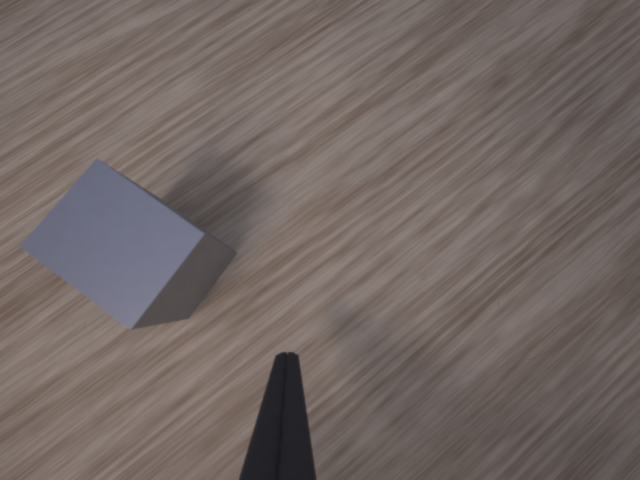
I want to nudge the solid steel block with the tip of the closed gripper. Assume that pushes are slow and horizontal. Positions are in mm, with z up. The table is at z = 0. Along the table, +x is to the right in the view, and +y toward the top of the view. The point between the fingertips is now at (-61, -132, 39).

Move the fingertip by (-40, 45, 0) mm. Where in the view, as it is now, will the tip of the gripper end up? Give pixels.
(194, 245)

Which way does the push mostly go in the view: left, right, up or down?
up

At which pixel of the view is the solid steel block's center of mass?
(149, 250)

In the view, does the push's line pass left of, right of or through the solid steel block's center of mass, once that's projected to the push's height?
Right of it

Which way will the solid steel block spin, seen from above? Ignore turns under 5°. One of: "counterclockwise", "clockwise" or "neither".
counterclockwise
